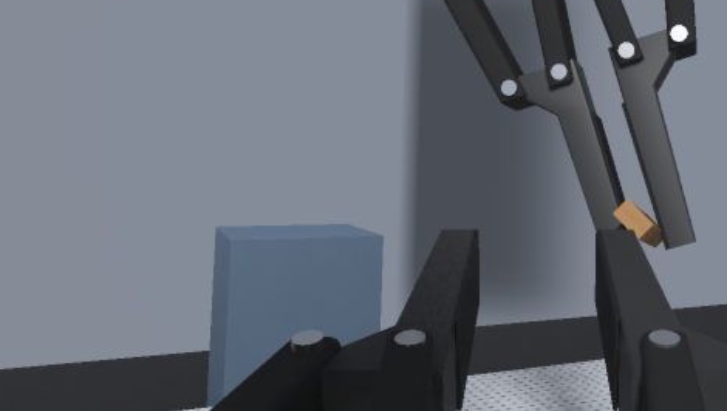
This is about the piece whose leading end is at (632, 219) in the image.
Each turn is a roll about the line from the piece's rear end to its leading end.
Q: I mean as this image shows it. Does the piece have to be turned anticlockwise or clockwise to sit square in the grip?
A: clockwise
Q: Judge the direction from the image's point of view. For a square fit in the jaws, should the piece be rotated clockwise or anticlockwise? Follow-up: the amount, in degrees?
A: 29° clockwise
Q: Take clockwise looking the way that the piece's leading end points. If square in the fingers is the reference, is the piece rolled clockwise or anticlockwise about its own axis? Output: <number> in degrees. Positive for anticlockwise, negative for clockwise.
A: -29
